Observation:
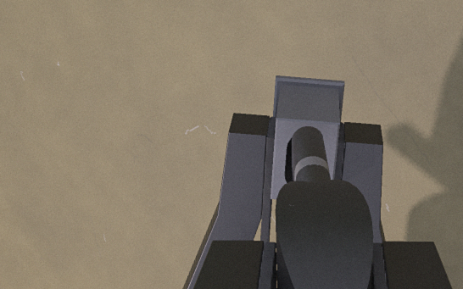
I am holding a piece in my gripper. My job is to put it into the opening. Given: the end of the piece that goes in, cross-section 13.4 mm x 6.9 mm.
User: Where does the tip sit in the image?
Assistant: [307, 151]

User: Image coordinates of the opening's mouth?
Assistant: [304, 162]

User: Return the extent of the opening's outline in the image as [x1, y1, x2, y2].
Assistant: [284, 132, 324, 191]

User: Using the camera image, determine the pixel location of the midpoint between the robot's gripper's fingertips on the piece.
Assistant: [322, 267]

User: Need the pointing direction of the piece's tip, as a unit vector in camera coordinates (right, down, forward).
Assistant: [-0.08, -0.44, 0.90]

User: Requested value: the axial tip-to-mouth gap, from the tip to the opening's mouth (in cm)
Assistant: 0.77 cm

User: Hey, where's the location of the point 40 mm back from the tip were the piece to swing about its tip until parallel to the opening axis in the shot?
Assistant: [302, 256]

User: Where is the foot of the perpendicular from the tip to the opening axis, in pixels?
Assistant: [303, 178]

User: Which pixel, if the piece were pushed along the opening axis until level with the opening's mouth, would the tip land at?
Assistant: [308, 136]

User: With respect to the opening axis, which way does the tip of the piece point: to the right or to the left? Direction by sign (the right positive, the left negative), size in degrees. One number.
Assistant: -5

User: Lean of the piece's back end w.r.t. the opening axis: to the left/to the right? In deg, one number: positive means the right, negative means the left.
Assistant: 5

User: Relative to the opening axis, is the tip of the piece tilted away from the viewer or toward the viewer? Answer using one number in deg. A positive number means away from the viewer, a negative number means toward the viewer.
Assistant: -4

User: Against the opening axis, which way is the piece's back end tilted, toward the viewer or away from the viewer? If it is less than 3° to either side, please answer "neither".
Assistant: Away

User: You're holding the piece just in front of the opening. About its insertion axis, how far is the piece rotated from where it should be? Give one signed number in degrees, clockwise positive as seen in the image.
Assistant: -5°

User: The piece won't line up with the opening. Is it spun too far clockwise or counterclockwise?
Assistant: It's spun 5° too far counterclockwise.

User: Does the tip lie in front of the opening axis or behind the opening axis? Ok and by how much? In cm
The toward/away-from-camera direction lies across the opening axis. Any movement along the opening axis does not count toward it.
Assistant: In front, 0.66 cm

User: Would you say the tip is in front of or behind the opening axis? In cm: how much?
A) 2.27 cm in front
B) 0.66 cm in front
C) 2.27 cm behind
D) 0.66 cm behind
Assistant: B

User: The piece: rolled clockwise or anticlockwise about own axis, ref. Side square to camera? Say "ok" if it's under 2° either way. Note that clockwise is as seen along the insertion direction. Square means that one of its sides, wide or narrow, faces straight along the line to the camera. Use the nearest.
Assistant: Clockwise
